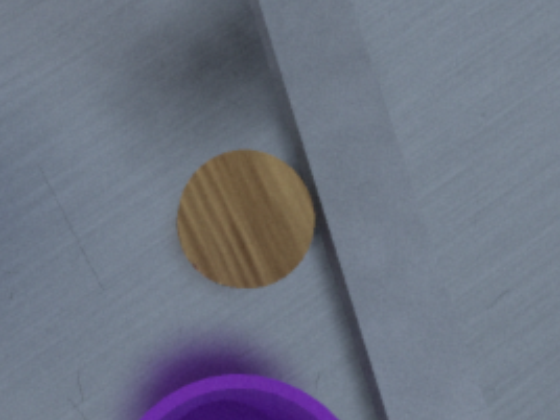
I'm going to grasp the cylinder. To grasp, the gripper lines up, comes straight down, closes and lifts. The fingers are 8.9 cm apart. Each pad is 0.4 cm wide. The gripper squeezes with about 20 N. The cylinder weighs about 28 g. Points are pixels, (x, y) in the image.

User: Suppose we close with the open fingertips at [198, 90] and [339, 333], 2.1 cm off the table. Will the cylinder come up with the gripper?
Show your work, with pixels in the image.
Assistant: Way in: clear.
The fingers overlap it by 1.2 cm from their tips.
Width at the pads: 4.0 cm
Once gripped, the pads press on it about 10° from head-on.
Weight: about 28 g
Center of mass: [242, 220], 0.8 cm horizontally from the middle of where it's gripped
The pads can hold that.
Answer: Yes.
